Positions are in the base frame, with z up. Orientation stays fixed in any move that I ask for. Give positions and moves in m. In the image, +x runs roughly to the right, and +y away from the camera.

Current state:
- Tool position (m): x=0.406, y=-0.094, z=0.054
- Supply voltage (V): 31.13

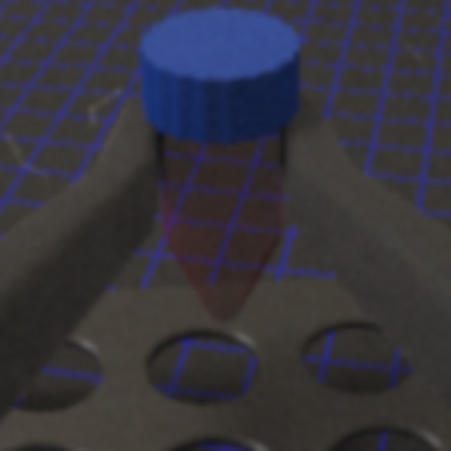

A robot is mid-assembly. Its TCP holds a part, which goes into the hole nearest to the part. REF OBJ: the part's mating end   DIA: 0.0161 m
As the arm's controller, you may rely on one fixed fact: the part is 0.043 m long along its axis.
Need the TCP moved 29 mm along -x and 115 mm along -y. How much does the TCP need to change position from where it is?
x=-0.029, y=-0.115, z=0.000
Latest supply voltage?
31.13 V
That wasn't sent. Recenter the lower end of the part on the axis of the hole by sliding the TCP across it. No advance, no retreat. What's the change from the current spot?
x=-0.003, y=-0.002, z=0.000
